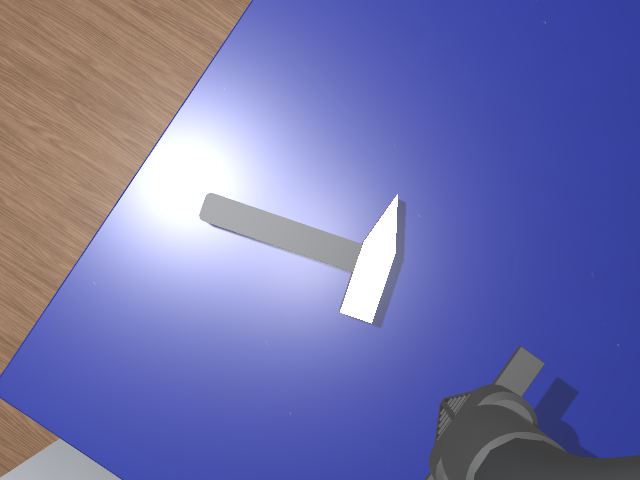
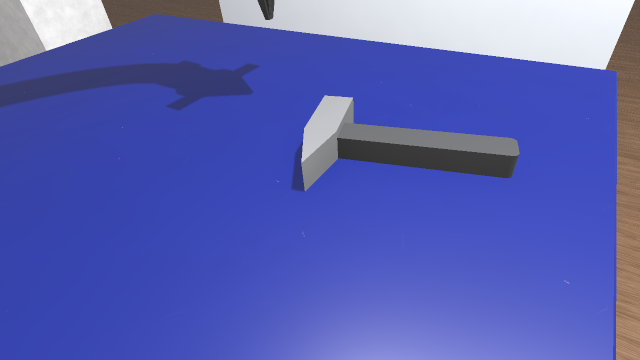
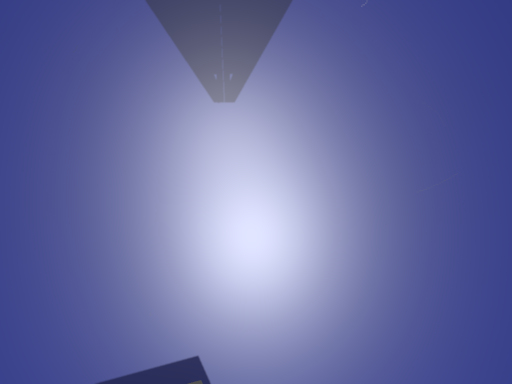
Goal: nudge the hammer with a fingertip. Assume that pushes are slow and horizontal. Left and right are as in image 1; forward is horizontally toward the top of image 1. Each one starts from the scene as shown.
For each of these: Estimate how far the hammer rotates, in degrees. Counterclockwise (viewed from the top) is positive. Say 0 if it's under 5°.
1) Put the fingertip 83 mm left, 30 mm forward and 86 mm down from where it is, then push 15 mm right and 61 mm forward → 0
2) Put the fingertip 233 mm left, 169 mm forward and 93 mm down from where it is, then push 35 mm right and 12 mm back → 0
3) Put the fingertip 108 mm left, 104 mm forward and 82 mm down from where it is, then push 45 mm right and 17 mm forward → -25
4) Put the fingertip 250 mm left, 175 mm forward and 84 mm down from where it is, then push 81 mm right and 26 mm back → 0
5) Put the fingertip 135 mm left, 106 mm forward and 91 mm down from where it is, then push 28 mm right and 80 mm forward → -44
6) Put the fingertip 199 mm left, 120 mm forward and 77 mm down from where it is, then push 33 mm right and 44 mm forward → -13
